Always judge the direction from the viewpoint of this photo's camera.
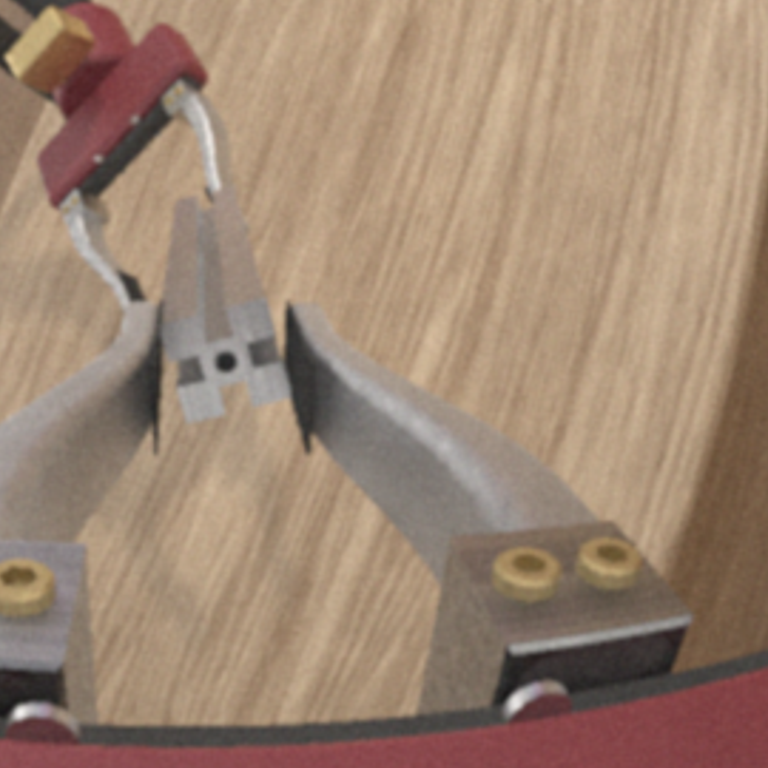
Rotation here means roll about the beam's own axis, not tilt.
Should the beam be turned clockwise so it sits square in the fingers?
yes

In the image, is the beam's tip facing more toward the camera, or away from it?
away
